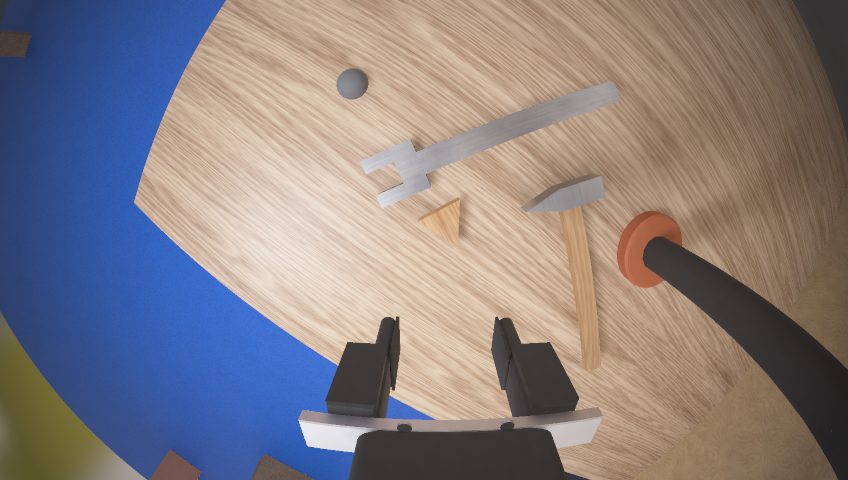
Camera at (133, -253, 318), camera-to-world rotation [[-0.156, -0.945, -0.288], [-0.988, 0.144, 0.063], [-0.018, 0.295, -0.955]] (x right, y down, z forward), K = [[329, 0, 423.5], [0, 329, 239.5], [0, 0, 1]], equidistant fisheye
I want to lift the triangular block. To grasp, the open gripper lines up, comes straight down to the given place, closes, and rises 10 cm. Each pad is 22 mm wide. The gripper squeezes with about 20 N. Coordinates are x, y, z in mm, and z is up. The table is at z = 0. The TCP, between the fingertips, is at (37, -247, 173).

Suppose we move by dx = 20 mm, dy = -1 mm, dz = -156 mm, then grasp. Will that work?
No

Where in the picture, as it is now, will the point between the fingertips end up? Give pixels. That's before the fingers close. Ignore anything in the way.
(437, 223)

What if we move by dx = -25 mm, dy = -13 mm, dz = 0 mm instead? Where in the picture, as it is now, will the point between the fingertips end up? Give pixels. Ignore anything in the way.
(475, 366)

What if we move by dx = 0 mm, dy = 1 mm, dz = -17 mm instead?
(443, 318)

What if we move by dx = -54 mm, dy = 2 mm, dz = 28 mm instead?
(456, 439)

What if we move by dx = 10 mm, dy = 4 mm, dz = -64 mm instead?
(434, 270)
